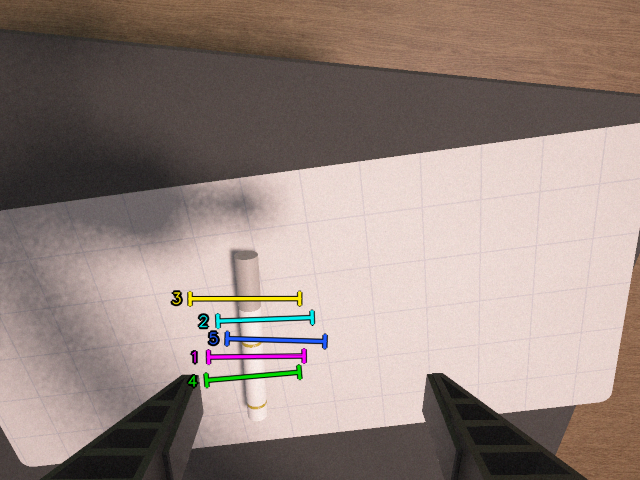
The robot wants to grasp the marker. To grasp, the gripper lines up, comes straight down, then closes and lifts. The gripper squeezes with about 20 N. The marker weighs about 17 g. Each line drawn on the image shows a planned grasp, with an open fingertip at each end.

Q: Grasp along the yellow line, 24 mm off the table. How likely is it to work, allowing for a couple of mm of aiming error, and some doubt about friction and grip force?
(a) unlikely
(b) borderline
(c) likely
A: a
